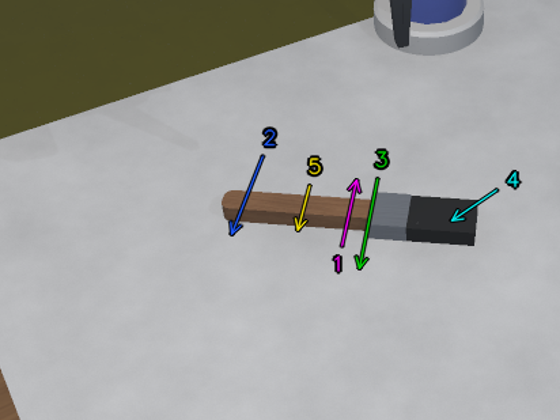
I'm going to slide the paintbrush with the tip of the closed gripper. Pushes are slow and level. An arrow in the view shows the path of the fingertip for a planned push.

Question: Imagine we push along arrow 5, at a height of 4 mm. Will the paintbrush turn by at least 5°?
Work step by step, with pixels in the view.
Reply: The push goes from [309, 185] to [298, 229].
In the view, it goes mostly down.
The center of mass is at [364, 214].
The push's line passes left of the center of mass.
Pushing down, left of the center of mass, turns it counterclockwise.
Answer: Yes.
